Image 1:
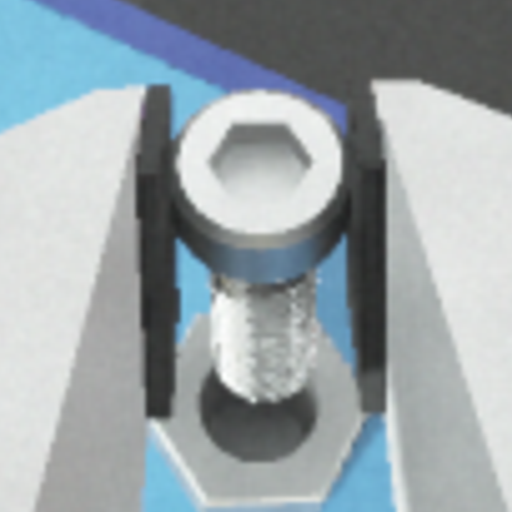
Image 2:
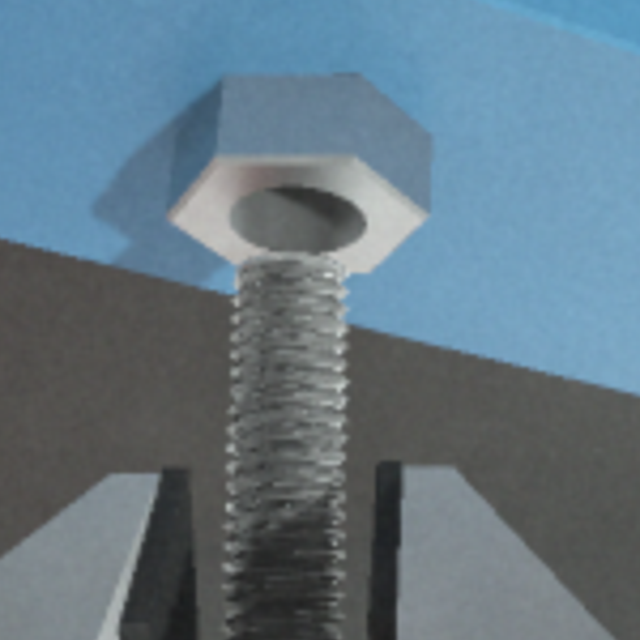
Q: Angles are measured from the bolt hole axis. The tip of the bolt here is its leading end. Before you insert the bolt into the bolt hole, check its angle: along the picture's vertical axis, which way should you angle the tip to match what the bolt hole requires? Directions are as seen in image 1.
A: Up
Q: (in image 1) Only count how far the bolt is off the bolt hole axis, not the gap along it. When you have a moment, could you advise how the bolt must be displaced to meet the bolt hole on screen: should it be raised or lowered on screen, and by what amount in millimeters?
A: Lowered, 3.3 mm
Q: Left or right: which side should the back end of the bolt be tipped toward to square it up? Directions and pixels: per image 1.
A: Right
